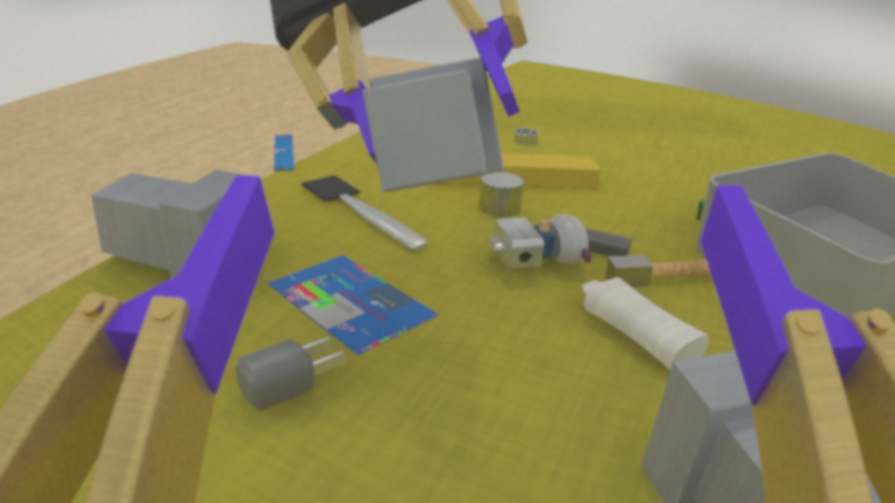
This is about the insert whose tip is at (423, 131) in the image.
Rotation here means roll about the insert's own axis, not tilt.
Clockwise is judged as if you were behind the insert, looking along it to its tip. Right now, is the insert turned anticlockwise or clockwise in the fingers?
anticlockwise

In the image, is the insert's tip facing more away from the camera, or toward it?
toward
